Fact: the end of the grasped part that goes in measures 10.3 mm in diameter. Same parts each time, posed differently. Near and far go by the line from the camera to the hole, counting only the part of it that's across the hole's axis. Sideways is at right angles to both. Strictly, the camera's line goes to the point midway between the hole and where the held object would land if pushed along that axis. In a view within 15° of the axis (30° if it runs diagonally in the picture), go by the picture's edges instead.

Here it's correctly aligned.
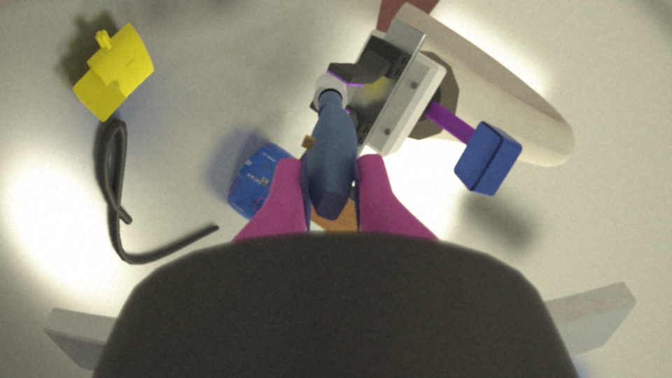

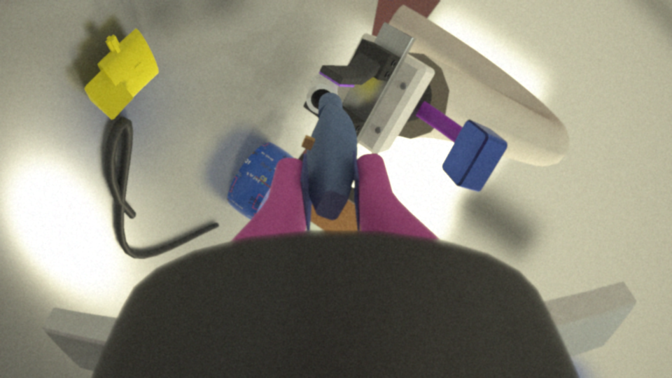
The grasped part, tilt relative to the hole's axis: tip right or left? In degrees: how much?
0 deg
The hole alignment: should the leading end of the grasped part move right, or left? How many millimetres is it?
4.0 mm left
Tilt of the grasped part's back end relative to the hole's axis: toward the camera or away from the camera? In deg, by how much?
0 deg
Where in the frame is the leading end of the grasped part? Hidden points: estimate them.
(330, 103)

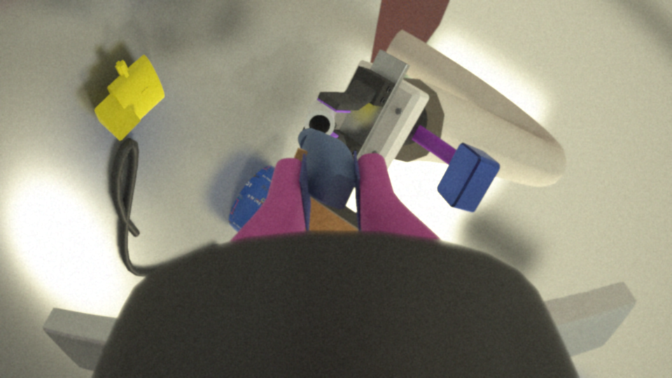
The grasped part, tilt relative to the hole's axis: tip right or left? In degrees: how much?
7 deg left
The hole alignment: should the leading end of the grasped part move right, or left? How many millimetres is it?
4.3 mm right
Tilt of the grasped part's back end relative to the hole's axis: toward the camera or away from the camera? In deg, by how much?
12 deg toward
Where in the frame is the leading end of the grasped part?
(308, 138)

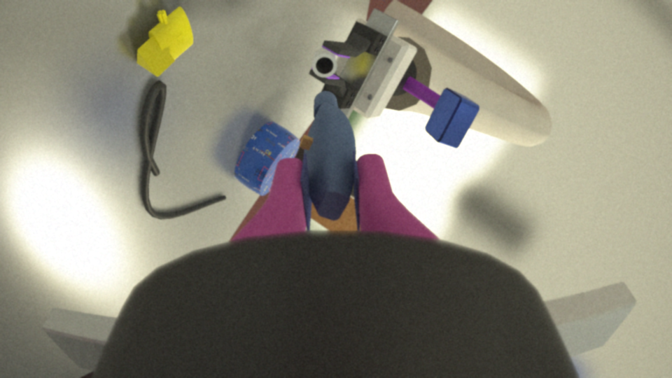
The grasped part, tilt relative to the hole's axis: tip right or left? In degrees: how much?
1 deg left
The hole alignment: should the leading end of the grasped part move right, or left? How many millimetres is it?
0.2 mm left
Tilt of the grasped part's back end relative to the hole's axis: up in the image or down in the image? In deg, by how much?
0 deg
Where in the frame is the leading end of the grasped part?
(325, 101)

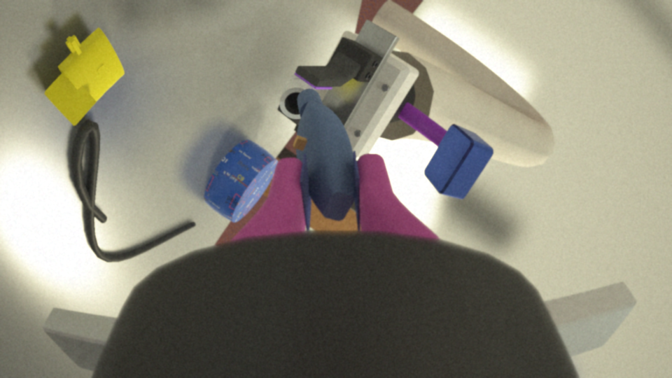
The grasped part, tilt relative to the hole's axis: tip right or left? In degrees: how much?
6 deg left
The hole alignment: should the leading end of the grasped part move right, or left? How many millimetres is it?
5.3 mm left
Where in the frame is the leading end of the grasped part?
(308, 99)

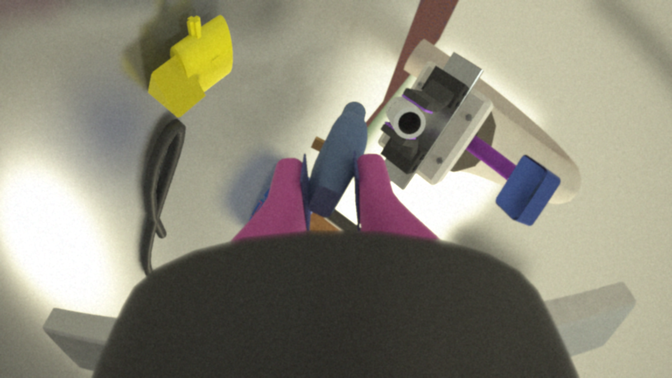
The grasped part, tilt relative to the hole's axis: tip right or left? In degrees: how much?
9 deg right
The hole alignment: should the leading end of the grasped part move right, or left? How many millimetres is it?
19.9 mm right
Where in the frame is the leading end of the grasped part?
(354, 112)

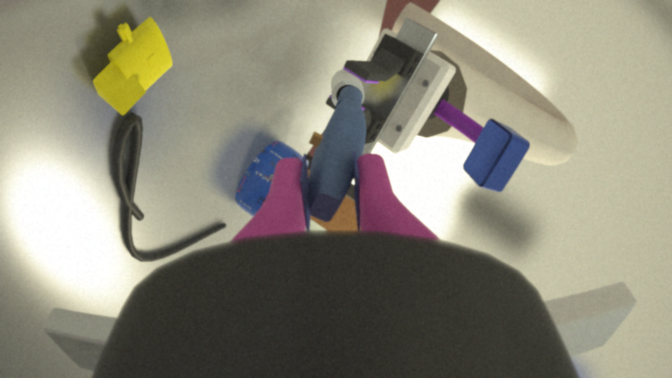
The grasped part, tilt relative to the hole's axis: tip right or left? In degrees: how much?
8 deg right
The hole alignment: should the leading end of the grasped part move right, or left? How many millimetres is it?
1.4 mm left
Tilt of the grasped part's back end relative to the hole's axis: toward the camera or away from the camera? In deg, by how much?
1 deg away
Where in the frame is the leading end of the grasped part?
(351, 96)

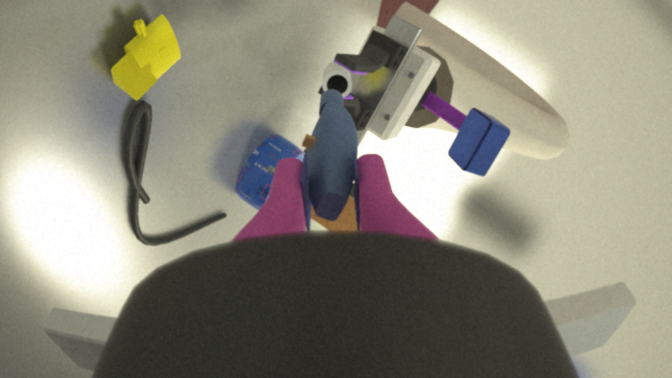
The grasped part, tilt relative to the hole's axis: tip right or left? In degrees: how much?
1 deg right
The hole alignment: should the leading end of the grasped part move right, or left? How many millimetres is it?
3.0 mm right
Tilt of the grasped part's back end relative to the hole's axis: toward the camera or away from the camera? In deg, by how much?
1 deg away
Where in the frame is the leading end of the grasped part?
(331, 99)
